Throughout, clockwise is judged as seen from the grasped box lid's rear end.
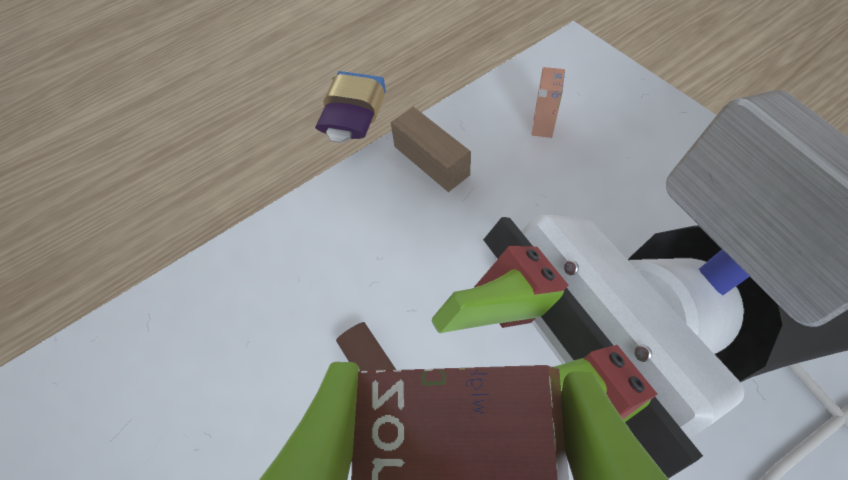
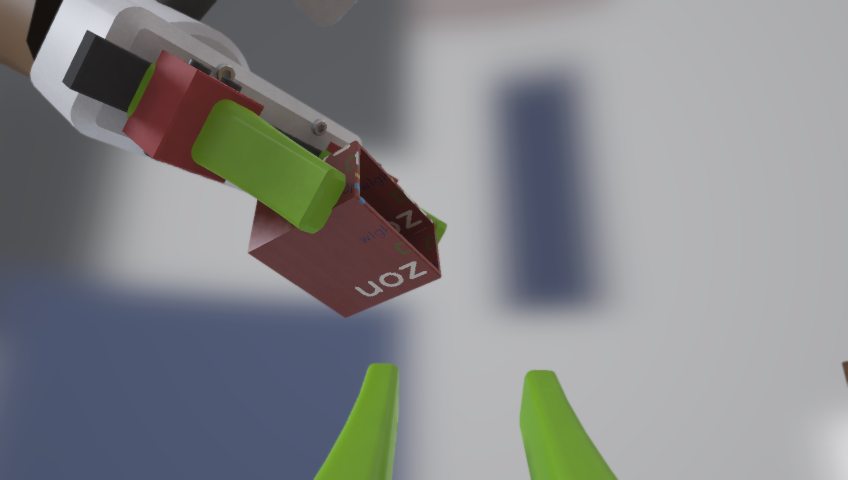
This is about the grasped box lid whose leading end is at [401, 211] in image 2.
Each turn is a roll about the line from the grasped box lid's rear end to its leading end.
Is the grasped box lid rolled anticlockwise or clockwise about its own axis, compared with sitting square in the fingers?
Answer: anticlockwise

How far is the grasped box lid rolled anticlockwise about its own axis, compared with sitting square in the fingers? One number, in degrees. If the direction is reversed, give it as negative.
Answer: 20

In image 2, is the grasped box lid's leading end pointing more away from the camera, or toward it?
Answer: toward
